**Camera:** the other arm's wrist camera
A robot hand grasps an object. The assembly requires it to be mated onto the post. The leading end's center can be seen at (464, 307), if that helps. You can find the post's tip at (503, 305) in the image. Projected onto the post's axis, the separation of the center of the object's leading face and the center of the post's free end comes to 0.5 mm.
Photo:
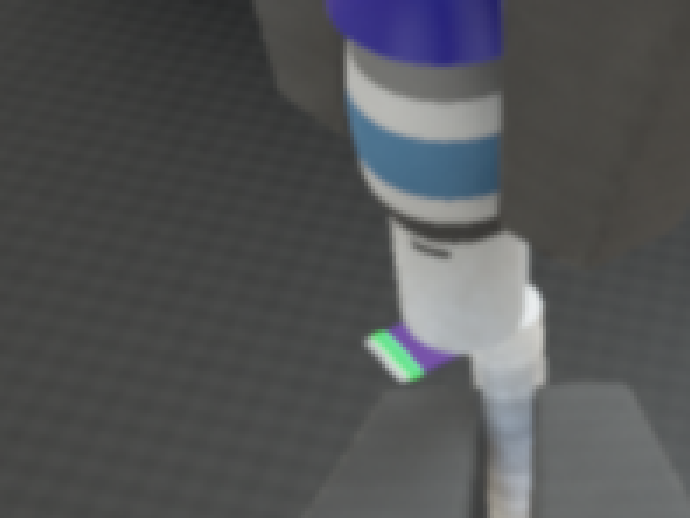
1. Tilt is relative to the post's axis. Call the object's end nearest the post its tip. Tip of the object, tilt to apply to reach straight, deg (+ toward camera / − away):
4°
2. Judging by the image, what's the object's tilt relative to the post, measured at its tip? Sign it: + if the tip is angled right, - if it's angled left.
-2°
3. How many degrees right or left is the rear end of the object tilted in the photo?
2° right.
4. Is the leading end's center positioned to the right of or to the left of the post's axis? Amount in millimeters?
Left, 3.2 mm
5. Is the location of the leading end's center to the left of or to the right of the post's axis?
Left
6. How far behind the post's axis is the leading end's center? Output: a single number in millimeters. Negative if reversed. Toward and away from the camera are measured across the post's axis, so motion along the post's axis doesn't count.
-0.3
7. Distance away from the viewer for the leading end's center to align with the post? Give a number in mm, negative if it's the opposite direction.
0.3
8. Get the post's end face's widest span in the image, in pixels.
74 px
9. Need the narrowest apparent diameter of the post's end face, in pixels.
53 px
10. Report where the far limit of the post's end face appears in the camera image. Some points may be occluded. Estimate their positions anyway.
(500, 279)
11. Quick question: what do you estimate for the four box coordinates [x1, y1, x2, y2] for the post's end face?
[466, 279, 540, 331]
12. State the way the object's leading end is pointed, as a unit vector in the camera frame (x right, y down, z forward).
[-0.04, 0.64, 0.76]
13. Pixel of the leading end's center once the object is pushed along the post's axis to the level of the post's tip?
(465, 311)
